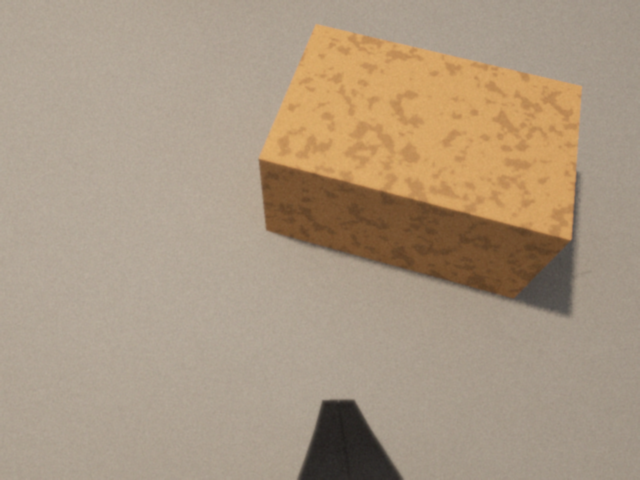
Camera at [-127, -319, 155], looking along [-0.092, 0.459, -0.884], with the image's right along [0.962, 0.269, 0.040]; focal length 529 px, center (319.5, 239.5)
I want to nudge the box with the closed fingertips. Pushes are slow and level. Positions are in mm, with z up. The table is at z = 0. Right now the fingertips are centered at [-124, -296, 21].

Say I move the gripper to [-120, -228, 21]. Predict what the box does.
It slides along with almost no turn.

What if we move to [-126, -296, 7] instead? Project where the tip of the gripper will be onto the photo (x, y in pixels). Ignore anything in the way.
[324, 426]

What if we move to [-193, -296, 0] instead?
[101, 363]
